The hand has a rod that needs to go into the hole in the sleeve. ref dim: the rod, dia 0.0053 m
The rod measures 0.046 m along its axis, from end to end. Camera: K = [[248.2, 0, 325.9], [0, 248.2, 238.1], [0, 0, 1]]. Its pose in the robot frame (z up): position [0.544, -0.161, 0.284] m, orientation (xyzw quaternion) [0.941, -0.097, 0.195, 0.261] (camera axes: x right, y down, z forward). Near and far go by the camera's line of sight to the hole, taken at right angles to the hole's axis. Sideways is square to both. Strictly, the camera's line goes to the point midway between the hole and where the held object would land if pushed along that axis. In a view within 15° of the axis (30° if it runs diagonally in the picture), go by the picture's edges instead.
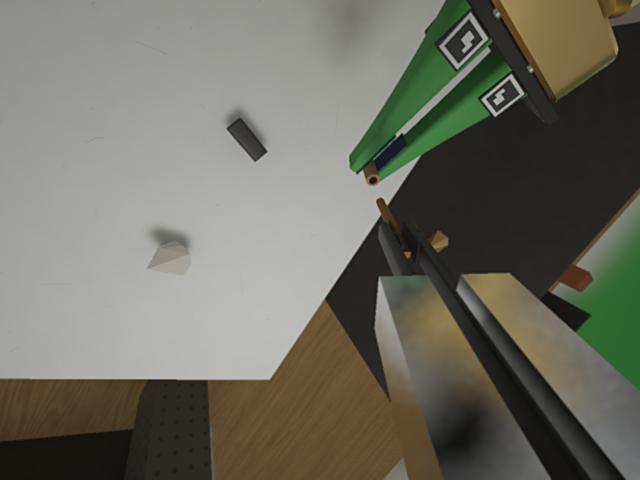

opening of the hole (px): (373, 180)
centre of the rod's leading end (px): (379, 201)
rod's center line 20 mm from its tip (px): (389, 221)
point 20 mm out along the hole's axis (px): (379, 198)
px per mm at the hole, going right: 1.5
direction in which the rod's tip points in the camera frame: [-0.11, -0.68, 0.73]
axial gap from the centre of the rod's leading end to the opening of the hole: 21.0 mm
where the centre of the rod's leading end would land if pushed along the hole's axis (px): (373, 182)
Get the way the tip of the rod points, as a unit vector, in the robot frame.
[0.32, 0.20, -0.93]
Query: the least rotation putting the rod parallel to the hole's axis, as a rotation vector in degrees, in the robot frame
[3, -4, 0]
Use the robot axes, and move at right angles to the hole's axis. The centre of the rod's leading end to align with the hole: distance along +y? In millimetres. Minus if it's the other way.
1.2
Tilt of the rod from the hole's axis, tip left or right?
left
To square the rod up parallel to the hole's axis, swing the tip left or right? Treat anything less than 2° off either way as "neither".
right
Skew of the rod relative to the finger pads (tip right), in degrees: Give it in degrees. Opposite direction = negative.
-5.9
